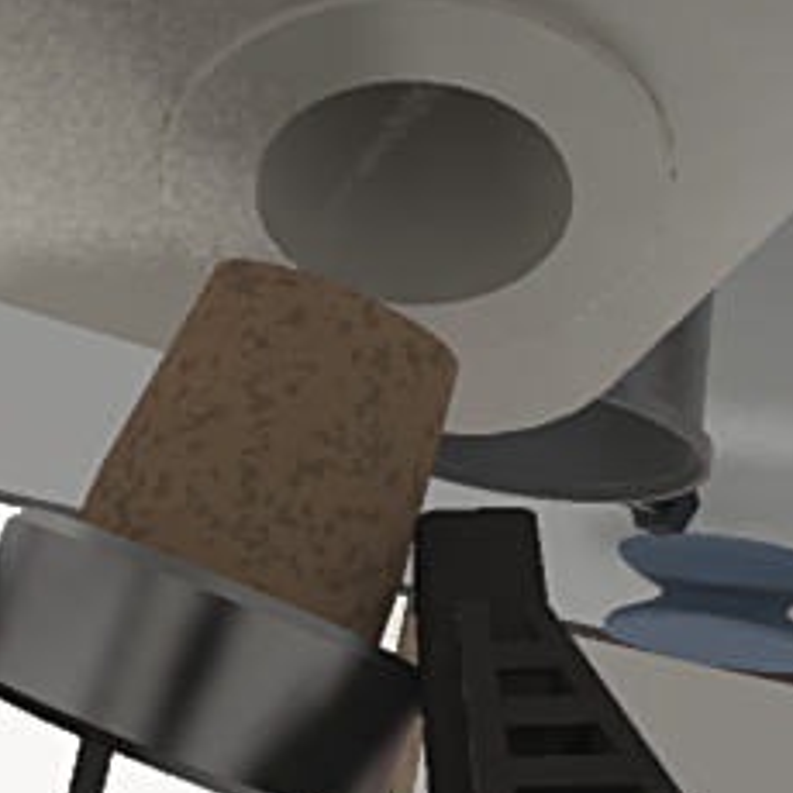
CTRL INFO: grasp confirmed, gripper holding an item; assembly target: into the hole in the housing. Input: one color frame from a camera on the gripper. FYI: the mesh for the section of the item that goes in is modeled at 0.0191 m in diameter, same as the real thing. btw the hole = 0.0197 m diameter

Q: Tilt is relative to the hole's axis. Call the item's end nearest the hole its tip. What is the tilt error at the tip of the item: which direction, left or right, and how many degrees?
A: Right, 16.2°
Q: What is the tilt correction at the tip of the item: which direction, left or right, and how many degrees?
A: Left, 16.2°
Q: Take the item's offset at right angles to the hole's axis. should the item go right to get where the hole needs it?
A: yes
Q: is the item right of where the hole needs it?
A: no
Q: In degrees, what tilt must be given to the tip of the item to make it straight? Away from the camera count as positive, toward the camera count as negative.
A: +22.7°
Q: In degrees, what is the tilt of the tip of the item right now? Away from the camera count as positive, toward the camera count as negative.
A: -22.7°
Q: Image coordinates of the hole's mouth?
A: (411, 203)
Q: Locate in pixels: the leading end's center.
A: (336, 321)
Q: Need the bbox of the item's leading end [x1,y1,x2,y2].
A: [215, 259, 459, 377]
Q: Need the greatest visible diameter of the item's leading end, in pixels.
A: 263 px
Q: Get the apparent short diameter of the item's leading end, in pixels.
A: 66 px
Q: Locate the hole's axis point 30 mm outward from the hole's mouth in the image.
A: (371, 638)
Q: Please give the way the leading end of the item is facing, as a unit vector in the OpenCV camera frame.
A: [0.38, -0.92, 0.04]
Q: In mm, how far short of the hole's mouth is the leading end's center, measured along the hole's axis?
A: 9.4 mm
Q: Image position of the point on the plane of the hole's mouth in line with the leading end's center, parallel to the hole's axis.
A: (350, 199)
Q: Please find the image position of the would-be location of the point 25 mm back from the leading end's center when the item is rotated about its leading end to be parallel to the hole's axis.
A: (291, 708)
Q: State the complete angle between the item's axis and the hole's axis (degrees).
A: 27.6°
